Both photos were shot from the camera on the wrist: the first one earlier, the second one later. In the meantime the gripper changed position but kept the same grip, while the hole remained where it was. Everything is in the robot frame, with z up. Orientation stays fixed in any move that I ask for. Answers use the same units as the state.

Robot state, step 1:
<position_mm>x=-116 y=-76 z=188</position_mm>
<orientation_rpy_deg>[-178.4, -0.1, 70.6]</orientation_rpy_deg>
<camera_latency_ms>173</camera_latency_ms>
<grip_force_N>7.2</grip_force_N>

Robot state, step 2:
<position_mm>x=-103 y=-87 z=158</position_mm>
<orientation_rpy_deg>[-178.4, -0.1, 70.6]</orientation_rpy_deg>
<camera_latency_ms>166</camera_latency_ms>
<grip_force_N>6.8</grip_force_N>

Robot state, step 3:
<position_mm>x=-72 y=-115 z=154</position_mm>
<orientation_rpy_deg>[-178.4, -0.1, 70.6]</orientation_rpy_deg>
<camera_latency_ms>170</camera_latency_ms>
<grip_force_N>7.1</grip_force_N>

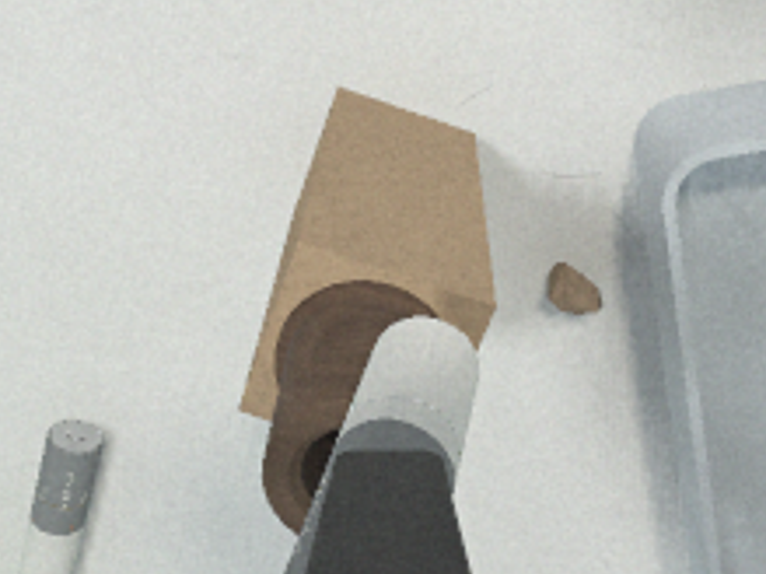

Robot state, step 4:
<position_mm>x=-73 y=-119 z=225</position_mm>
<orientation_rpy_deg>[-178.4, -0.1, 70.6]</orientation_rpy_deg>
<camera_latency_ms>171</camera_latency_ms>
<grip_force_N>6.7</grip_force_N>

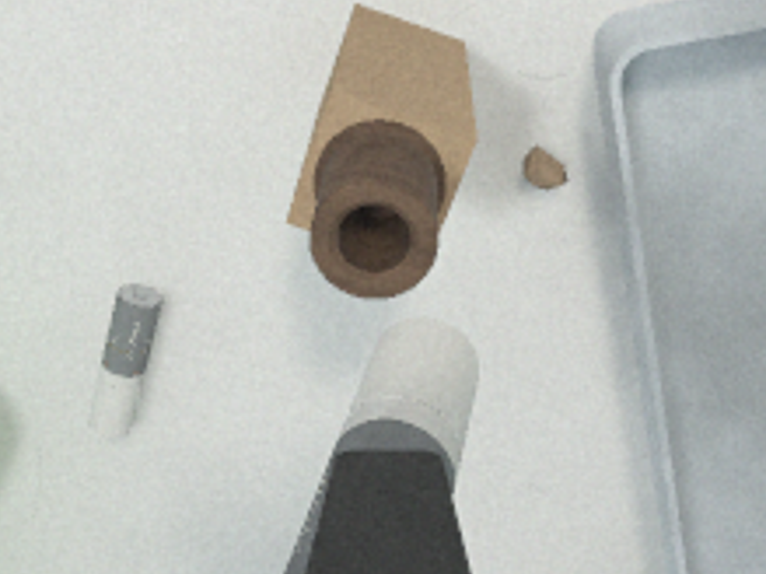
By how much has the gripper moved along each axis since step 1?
x=43 y=-43 z=37
